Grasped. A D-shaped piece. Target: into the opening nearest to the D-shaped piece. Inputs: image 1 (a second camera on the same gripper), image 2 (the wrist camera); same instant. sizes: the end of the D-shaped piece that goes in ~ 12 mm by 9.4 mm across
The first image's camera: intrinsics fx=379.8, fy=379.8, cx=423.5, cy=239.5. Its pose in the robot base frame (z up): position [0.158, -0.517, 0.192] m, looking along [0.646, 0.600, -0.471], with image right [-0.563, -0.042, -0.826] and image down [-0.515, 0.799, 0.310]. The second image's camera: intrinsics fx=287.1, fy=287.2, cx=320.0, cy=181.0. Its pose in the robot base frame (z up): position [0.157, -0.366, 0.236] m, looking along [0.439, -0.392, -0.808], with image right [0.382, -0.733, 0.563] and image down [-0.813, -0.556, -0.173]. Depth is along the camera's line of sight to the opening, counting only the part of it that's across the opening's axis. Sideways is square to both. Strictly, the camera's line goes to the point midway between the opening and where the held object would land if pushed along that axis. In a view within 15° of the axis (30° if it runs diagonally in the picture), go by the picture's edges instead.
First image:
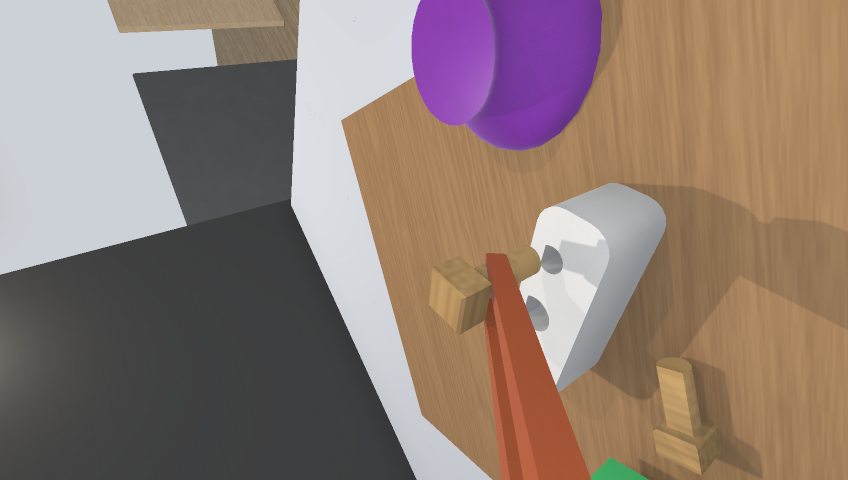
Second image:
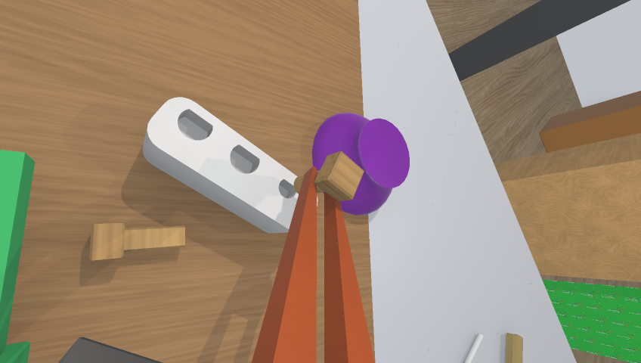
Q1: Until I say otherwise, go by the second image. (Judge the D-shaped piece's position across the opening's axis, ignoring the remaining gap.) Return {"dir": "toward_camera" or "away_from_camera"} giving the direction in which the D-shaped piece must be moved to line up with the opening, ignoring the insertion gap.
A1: {"dir": "toward_camera"}

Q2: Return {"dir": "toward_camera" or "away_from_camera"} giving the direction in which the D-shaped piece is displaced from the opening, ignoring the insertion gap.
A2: {"dir": "away_from_camera"}
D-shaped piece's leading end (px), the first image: (528, 259)
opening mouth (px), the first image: (549, 259)
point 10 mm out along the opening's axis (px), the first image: (532, 268)
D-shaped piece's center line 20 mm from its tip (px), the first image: (490, 278)
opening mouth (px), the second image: (287, 188)
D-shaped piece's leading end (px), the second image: (302, 185)
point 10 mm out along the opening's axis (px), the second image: (295, 185)
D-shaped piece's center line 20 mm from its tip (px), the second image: (322, 180)
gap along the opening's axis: 0.0110 m
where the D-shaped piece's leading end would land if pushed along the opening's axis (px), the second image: (293, 188)
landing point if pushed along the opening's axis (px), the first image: (547, 250)

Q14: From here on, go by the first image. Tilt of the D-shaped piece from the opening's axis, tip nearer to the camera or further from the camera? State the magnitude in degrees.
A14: 2 deg further
